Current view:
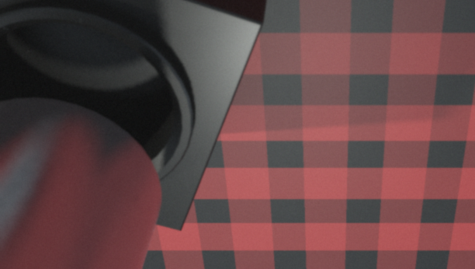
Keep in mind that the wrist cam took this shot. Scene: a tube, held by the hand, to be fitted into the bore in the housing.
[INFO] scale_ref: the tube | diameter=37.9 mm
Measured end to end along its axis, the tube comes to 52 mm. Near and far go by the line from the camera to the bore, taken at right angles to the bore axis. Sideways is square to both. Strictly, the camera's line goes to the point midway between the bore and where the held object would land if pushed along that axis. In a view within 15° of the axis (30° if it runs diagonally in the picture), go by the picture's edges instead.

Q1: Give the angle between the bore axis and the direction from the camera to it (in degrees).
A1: 42.7 degrees
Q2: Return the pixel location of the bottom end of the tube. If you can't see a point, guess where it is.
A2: (55, 186)
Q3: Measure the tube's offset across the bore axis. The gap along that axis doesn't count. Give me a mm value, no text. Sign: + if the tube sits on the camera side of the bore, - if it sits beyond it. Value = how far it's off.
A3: -5
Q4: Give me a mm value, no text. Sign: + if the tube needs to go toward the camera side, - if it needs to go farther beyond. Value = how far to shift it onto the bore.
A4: 5
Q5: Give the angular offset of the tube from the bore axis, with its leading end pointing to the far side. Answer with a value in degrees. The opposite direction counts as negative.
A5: 3.3
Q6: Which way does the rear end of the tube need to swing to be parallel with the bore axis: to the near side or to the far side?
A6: far side
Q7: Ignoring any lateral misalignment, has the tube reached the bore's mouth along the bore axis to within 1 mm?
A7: no
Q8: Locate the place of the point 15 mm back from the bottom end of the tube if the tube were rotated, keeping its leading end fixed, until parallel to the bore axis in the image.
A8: (26, 251)
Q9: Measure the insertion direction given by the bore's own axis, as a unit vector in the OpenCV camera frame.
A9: [0.00, -0.58, 0.81]
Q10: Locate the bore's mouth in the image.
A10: (71, 113)
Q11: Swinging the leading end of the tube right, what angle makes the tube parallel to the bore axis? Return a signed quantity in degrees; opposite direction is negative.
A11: -2.6
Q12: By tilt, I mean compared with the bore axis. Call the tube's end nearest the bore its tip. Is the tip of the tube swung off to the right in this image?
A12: Yes.
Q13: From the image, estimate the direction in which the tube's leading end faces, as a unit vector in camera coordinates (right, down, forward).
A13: [0.01, -0.52, 0.85]
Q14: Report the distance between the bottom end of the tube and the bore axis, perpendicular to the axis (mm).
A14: 5 mm
